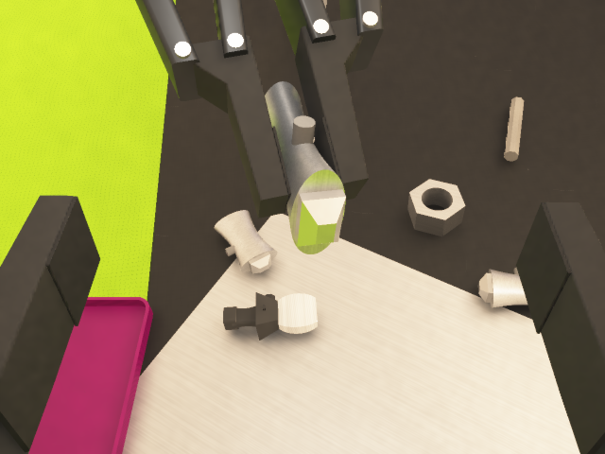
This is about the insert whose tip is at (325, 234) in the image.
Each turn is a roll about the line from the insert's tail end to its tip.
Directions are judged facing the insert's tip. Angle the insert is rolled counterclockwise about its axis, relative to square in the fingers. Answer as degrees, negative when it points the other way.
-8
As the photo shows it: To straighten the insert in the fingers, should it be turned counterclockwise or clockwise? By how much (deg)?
Counterclockwise, 8 deg
